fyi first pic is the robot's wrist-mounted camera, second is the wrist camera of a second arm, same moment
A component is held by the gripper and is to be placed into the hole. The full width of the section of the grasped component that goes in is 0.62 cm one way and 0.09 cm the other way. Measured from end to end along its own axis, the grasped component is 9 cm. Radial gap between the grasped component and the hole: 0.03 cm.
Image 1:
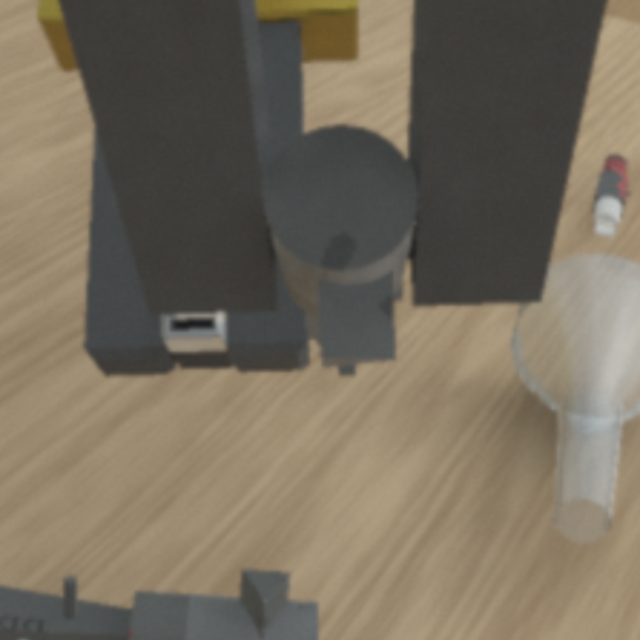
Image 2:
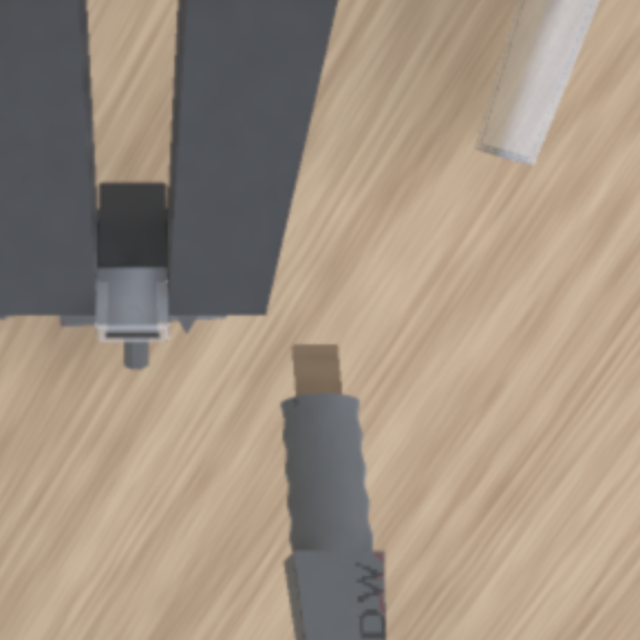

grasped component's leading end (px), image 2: (314, 345)
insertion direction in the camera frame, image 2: [0.00, -0.86, 0.52]
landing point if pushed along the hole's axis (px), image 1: (345, 335)

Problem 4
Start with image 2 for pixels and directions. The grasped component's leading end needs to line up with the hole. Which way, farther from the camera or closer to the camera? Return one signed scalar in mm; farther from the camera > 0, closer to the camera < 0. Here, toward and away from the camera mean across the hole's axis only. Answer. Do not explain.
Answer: -5.3

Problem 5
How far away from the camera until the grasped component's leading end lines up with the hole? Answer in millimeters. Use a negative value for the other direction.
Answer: -5.3
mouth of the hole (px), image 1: (192, 324)
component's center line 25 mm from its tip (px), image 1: (344, 309)
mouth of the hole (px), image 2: (132, 335)

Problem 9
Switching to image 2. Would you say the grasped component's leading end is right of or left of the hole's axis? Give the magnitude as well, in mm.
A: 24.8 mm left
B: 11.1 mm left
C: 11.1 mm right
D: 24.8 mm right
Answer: D

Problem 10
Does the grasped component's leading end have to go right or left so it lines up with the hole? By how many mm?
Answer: 24.8 mm left

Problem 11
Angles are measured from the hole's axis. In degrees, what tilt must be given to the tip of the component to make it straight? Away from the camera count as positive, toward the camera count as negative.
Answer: +5°

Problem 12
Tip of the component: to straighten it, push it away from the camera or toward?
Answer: Away
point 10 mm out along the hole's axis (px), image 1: (184, 308)
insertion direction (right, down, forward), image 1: [0.03, 0.33, 0.94]
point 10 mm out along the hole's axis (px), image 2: (132, 404)
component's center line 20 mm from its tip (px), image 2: (327, 491)
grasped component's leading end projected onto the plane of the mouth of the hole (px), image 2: (314, 344)
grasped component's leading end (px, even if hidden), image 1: (345, 334)

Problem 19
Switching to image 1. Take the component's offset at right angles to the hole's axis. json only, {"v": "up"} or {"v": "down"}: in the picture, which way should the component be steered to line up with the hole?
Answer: {"v": "up"}

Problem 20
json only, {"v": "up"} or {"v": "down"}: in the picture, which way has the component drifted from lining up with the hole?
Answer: {"v": "down"}

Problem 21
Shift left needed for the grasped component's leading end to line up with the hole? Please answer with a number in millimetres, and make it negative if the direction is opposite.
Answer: 25.3

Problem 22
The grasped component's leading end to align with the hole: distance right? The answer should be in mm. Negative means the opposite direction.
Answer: -25.3
